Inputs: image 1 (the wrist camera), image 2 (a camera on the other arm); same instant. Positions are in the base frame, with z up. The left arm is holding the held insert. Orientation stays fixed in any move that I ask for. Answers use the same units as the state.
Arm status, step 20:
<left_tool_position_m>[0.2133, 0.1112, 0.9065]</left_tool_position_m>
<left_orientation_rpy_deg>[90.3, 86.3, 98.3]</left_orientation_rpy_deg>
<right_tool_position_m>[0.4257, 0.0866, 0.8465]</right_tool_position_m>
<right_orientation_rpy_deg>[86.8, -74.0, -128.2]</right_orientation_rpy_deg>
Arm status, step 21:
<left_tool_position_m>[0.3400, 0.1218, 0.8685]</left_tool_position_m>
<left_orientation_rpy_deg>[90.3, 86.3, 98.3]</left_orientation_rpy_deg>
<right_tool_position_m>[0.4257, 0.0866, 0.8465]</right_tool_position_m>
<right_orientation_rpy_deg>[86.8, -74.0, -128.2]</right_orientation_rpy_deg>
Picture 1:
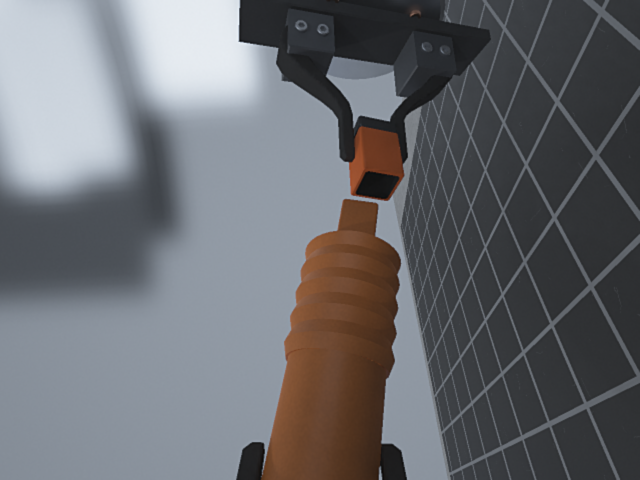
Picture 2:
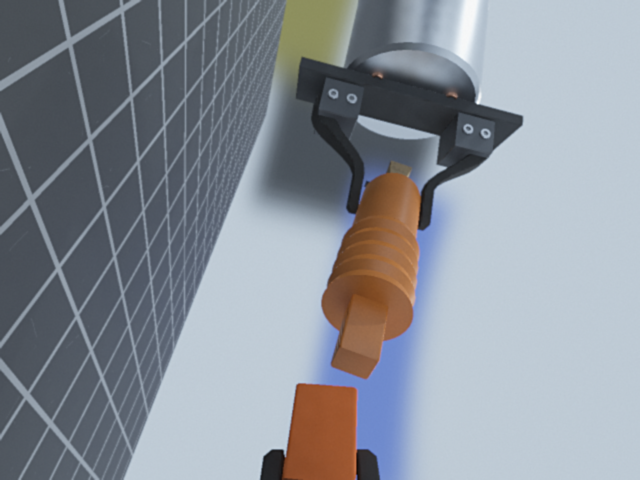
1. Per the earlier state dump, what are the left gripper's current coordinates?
[0.3400, 0.1218, 0.8685]
